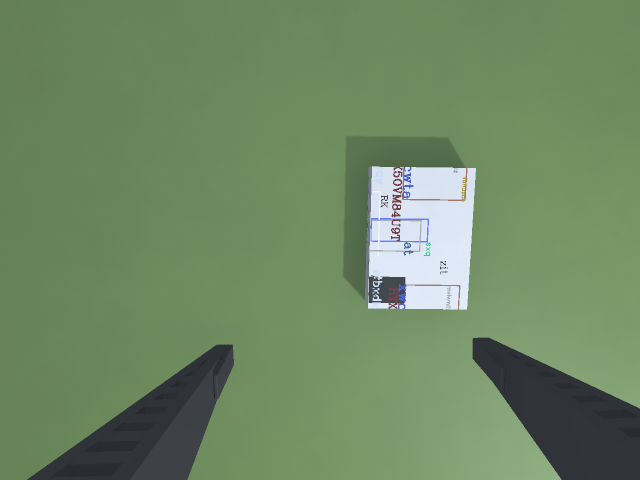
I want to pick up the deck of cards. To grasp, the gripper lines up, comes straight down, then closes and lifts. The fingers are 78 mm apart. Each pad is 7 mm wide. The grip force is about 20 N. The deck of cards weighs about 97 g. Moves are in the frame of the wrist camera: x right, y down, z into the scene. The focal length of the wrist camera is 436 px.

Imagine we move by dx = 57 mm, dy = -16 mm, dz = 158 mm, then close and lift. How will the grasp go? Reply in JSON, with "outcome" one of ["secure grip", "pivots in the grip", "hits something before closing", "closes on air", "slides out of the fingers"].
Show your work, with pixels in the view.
Open fingertips: (361, 270) and (475, 267)
Their height above the table: 11 mm
Way in: clear.
The fingers overlap it by 8 mm from their tips.
Width at the pads: 67 mm
Once gripped, the pads press on it head-on.
Weight: about 97 g
Center of mass: (417, 237), 22 mm horizontally from the middle of where it's gripped
The pads can hold that.
Answer: {"outcome": "secure grip"}

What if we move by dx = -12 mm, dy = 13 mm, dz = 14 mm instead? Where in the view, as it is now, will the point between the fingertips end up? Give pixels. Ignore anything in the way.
(316, 378)

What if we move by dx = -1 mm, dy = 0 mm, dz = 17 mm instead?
(347, 339)
